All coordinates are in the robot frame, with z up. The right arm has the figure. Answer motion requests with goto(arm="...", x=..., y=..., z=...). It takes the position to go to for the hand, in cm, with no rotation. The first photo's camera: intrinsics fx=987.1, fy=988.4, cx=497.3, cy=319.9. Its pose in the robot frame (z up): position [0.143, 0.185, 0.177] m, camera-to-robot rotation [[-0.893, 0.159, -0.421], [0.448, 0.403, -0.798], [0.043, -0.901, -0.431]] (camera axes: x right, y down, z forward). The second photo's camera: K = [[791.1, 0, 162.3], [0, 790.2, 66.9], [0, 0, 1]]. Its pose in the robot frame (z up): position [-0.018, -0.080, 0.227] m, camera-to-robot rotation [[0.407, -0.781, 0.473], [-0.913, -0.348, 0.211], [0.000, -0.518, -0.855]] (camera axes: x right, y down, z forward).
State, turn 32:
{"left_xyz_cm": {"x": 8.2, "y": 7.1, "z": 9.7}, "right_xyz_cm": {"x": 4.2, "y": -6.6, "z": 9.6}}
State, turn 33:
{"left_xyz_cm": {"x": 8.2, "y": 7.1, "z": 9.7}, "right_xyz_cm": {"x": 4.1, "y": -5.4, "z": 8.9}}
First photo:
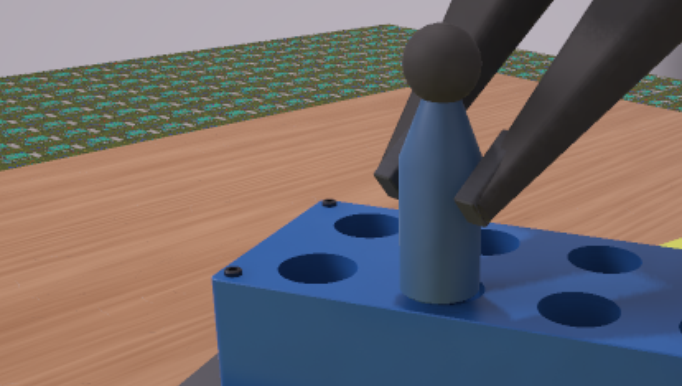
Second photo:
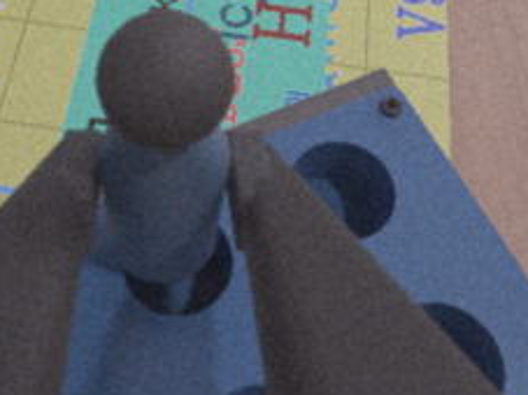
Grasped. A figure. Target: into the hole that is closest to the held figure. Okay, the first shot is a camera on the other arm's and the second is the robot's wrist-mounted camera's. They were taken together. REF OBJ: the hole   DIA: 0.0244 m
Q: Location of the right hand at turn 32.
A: {"x": 4.2, "y": -6.6, "z": 9.6}
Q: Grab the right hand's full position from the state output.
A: {"x": 4.1, "y": -5.4, "z": 8.9}
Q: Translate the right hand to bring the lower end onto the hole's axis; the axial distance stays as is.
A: goto(arm="right", x=3.7, y=-5.9, z=8.9)
